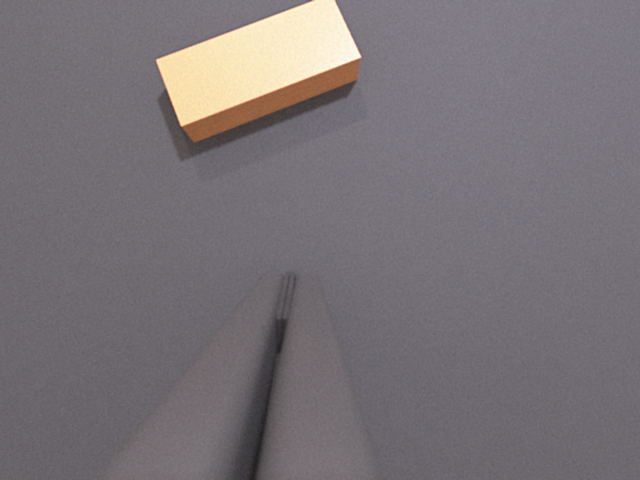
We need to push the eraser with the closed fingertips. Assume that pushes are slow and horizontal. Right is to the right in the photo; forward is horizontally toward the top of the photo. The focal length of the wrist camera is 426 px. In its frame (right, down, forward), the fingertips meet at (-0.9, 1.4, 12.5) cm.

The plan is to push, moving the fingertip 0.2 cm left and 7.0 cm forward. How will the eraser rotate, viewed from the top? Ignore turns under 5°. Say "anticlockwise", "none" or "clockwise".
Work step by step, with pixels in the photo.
The push goes from (290, 286) to (288, 68).
In the photo, it goes mostly up.
The center of mass is at (261, 70).
The push's line passes right of the center of mass.
Pushing up, right of the center of mass, turns it counterclockwise.
Answer: anticlockwise

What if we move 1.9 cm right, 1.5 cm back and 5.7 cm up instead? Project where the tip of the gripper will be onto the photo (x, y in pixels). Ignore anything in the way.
(384, 365)

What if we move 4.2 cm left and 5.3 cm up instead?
(23, 270)

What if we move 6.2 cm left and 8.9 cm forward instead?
(105, 16)
